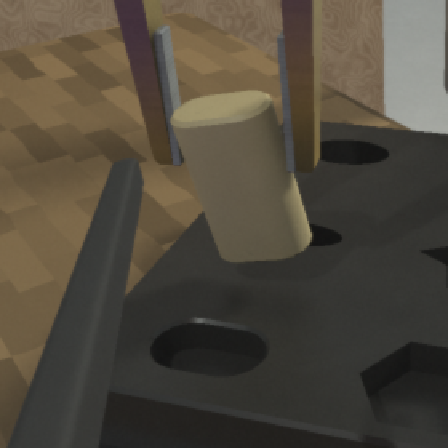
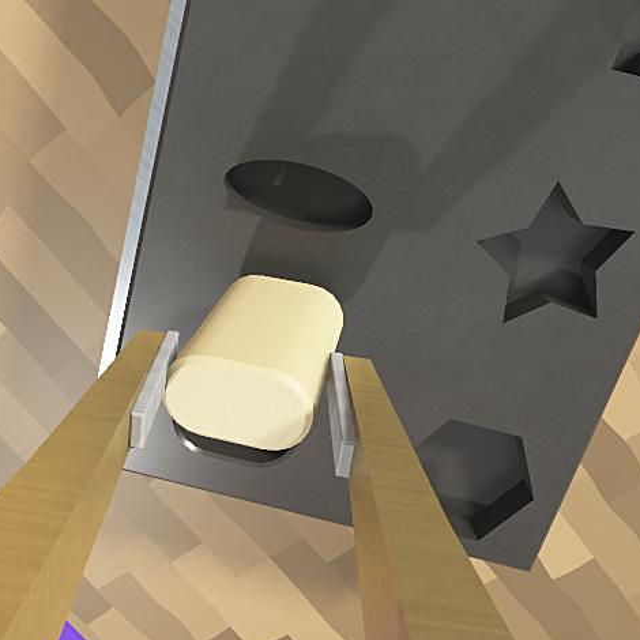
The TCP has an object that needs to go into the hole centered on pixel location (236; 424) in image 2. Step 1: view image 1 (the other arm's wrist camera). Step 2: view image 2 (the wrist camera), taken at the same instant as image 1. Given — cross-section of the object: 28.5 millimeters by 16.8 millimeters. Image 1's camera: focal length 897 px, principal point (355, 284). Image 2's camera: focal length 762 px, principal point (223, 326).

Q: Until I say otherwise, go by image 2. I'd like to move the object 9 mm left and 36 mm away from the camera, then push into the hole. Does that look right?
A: No. Swing the object's tail end 10 deg right and 5 deg toward the camera, pivoting on its tip. Roll it 7 deg clockwise, as seen from its tail end. Then make that move, and push it straight in.
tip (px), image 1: (266, 247)
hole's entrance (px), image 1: (207, 346)
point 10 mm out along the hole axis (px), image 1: (203, 316)
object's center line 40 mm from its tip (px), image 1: (226, 127)
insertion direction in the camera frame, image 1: [0.03, 0.83, 0.56]
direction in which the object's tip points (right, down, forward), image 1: [0.21, 0.78, 0.59]
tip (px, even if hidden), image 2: (282, 311)
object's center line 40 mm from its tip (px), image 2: (242, 389)
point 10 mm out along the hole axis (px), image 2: (233, 442)
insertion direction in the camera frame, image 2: [0.08, -0.33, 0.94]
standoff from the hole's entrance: 10 mm
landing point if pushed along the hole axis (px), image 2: (283, 298)
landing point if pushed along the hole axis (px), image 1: (269, 275)

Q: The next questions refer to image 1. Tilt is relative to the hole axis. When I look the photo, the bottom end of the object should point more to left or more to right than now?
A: left

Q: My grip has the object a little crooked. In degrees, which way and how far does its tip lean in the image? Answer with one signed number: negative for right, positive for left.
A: -11°
